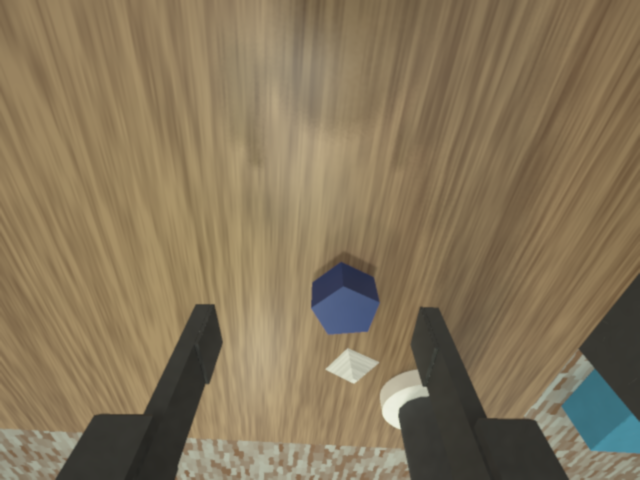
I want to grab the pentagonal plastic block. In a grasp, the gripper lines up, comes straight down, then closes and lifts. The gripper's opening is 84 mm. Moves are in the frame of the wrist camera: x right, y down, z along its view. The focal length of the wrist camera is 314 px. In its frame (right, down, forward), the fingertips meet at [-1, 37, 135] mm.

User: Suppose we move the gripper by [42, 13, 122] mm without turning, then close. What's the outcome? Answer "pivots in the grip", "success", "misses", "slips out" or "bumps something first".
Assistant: bumps something first

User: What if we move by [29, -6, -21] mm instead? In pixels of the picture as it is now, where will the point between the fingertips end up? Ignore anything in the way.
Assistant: [396, 324]

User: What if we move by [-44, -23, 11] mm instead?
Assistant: [223, 268]
